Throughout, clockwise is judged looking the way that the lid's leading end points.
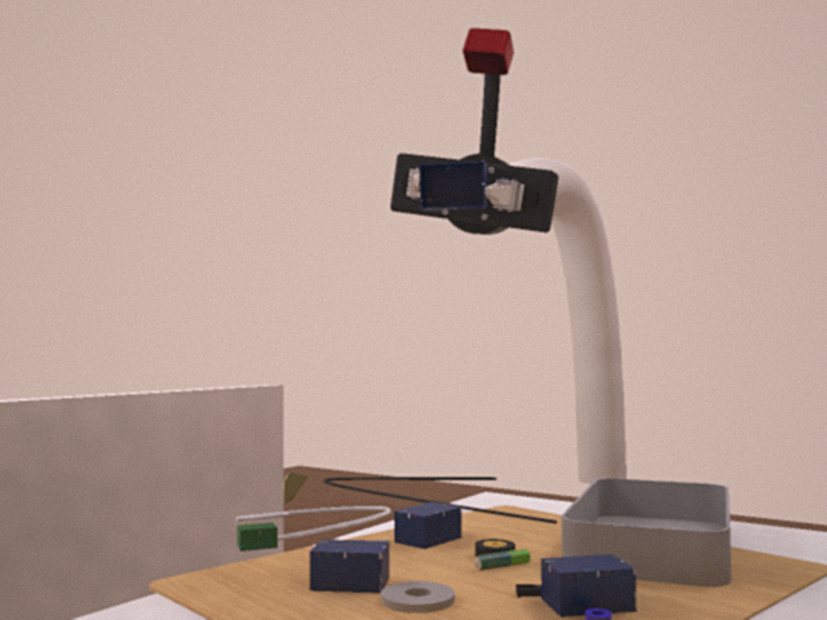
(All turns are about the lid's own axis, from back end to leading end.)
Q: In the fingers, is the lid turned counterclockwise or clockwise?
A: clockwise
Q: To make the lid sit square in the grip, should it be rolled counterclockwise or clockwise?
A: counterclockwise
